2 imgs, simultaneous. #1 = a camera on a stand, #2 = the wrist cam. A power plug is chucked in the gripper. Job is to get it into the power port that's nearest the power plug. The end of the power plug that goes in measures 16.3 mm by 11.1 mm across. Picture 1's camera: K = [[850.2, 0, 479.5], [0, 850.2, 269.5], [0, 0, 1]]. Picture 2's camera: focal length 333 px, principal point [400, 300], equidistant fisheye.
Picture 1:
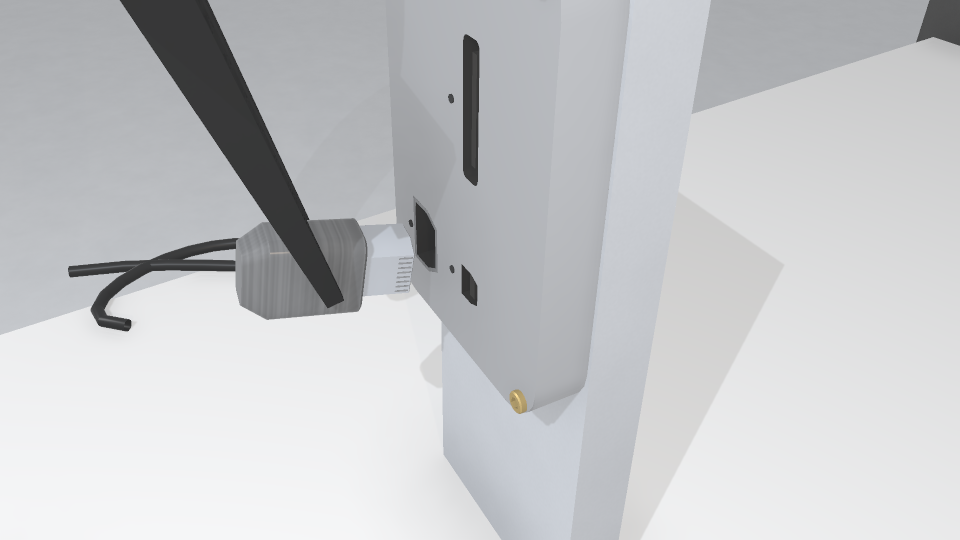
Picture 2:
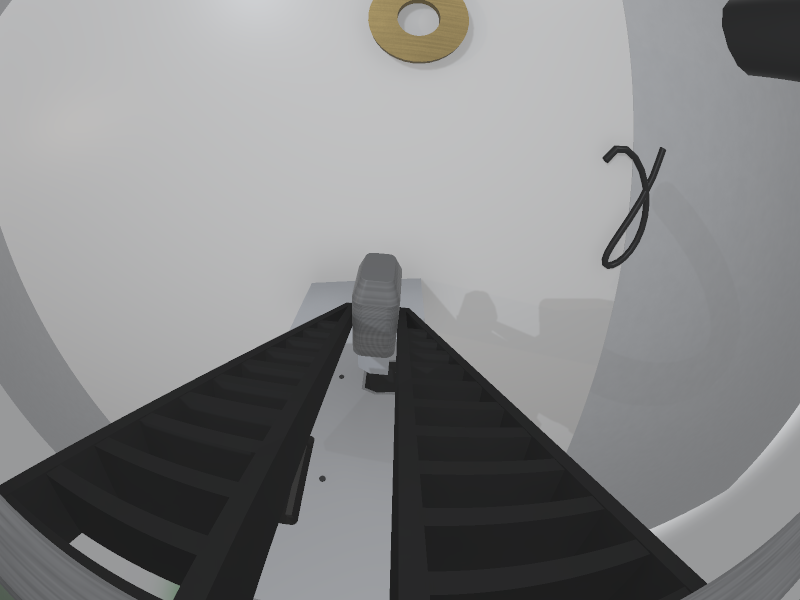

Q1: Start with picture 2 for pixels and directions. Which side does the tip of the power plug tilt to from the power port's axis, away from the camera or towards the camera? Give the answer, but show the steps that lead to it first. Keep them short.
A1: If it were straight, the power plug would be seen about 50° from end-on
It's seen about 40° from end-on
Its rear end leans 50 - 40 = 10° towards the camera, so its tip points away from the camera
Answer: away
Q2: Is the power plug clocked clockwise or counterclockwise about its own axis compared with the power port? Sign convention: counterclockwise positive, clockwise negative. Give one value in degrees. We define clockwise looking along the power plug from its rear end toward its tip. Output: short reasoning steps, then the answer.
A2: Across its tip, its midline runs from [360, 355] to [389, 358]
Matched to the power port, that would run from [360, 356] to [389, 358]
So it's rolled about 2° clockwise
Answer: -2
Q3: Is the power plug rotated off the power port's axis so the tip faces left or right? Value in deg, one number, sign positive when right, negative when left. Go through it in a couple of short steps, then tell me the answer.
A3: Tip at [374, 357]
30 mm back along its center line: [377, 296]
If it were straight, that would be at [366, 288]
The difference has a component of 10.0 px right
At about 3.07 px/mm, that's 10.0 / 3.07 = 3.3 mm
Its rear end leans asin(3.3 / 30) = 6° that way, so its tip points left
Answer: -6
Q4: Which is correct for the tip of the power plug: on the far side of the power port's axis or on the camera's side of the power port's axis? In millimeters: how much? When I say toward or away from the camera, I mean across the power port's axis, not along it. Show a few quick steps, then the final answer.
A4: Picture 2: tip at [374, 357], power port at [380, 376]
Picture 1: tip at [405, 261], power port at [425, 238]
Let g be the gap along the axis, d the offset away from picture 2's camera, and s the offset to the right in picture 2
s ≈ -1.4 mm
In picture 2 it looks 7.7 mm out along the axis: 0.72 g + 0.69 d + 0.01 s = 7.7
In picture 1 it looks 4.3 mm across the axis (down is positive): 0.89 d - 0.46 s = 4.3
Solving: g = 6.8 mm, d = 4.1 mm
Answer: far side, 4.1 mm
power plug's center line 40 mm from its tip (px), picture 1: [245, 272]
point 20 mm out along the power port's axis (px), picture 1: [353, 259]
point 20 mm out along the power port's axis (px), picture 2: [376, 335]
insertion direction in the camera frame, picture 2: [0.05, 0.86, 0.52]
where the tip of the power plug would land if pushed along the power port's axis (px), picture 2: [376, 369]
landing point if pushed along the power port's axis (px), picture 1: [429, 255]
